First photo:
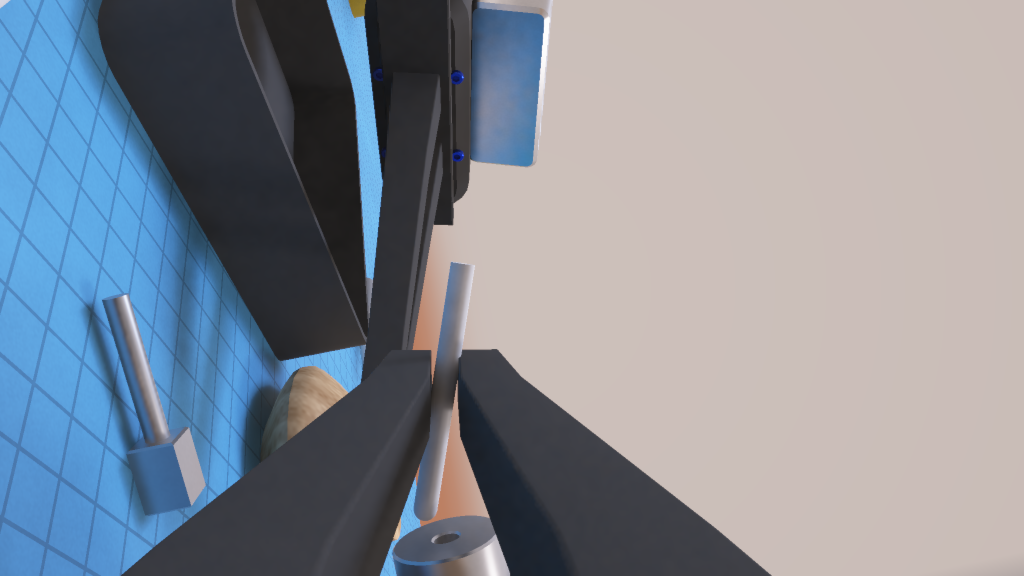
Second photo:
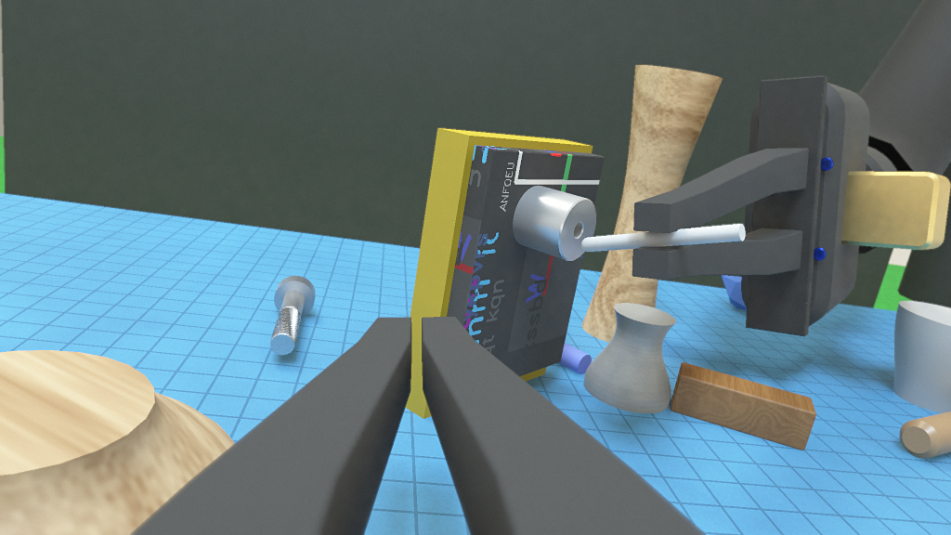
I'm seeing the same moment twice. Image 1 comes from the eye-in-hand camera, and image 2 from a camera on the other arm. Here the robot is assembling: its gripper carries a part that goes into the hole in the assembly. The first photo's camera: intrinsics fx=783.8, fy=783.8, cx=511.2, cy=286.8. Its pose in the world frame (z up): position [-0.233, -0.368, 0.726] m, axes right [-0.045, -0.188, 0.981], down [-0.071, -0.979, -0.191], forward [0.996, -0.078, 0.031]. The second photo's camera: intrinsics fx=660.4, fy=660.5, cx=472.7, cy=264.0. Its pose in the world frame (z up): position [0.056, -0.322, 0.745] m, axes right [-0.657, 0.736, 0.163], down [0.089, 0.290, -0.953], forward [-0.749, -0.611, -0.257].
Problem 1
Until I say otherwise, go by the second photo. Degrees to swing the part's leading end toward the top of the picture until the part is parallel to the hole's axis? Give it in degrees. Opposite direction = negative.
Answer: 19
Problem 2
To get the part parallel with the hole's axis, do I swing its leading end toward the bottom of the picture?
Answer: No
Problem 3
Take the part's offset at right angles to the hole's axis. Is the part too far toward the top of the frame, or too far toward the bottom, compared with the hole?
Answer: Too far toward the bottom
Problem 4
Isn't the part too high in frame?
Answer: No
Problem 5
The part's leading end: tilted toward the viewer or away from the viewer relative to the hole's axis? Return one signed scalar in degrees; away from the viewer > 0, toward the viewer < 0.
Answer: 5
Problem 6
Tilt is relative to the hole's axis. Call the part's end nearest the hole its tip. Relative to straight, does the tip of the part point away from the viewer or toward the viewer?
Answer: away
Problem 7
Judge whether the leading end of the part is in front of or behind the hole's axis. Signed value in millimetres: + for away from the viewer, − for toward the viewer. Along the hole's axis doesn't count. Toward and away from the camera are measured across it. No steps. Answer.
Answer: -1
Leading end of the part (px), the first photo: x=423, y=520
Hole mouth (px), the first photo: x=446, y=537
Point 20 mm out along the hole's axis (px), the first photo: x=422, y=422
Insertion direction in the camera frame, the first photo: [0.19, 0.98, 0.08]
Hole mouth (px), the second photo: x=578, y=230
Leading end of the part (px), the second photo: x=582, y=245
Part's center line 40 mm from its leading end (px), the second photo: x=725, y=233
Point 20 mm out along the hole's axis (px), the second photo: x=641, y=249
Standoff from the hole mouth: 3 mm
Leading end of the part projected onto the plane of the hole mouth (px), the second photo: x=573, y=242
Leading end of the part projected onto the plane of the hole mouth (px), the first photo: x=427, y=537
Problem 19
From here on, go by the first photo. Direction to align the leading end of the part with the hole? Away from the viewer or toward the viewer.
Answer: Toward
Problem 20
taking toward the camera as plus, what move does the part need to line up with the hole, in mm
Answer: +2 mm
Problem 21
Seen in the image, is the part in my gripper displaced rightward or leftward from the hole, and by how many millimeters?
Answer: Leftward, 3 mm
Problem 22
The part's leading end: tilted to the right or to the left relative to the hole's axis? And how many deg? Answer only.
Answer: Left, 20 degrees
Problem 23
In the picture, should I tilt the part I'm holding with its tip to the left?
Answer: No
